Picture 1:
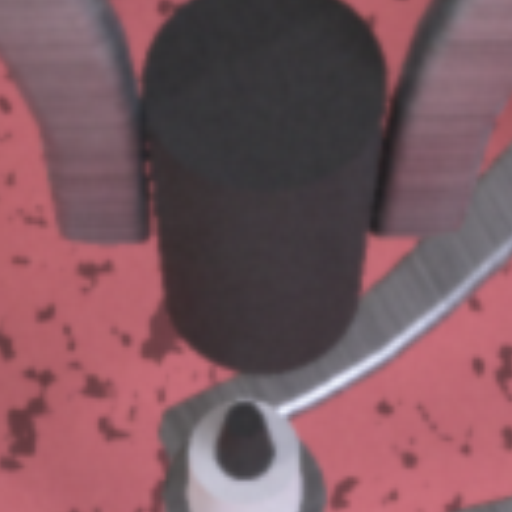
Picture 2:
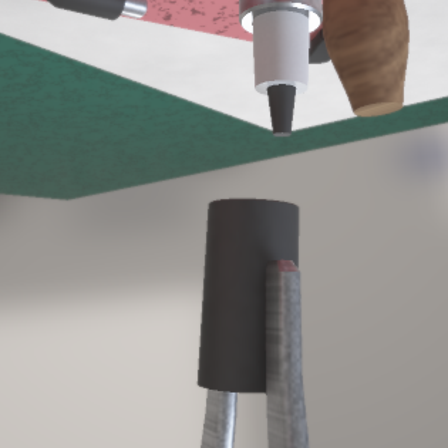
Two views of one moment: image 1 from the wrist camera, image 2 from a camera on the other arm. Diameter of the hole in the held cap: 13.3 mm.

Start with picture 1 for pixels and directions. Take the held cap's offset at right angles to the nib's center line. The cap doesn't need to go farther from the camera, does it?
No, it doesn't.
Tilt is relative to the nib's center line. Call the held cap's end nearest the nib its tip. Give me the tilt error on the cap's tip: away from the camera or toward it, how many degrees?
Toward the camera, 3°
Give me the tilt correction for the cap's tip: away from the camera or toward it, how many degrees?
Away from the camera, 3°
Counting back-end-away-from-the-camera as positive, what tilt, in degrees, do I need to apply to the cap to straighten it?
-3 degrees
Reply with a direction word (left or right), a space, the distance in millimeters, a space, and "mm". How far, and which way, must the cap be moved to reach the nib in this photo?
left 1.3 mm
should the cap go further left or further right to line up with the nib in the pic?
further left
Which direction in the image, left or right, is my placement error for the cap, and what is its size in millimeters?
Right, 1.3 mm
